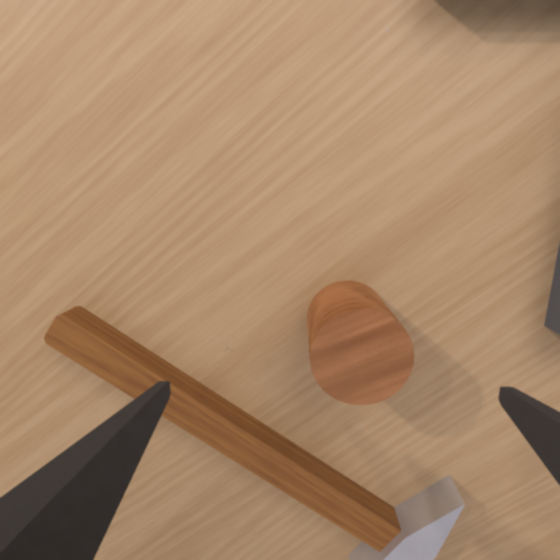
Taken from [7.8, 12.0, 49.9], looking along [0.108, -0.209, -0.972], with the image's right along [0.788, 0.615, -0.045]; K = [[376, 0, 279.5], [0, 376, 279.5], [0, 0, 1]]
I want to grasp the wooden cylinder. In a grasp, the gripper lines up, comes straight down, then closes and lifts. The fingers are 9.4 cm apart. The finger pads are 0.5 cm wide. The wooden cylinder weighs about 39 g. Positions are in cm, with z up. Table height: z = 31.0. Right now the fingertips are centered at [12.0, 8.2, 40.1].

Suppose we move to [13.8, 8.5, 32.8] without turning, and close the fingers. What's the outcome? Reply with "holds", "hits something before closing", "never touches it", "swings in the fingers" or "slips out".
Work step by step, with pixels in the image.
Open fingertips: [253, 327] and [451, 329]
Their height above the table: 1.8 cm
Way in: clear.
The fingers overlap it by 3.0 cm from their tips.
Width at the pads: 4.0 cm
Once gripped, the pads press on it head-on.
Weight: about 39 g
Center of mass: [353, 336], 0.1 cm horizontally from the middle of where it's gripped
The pads can hold that.
Answer: holds
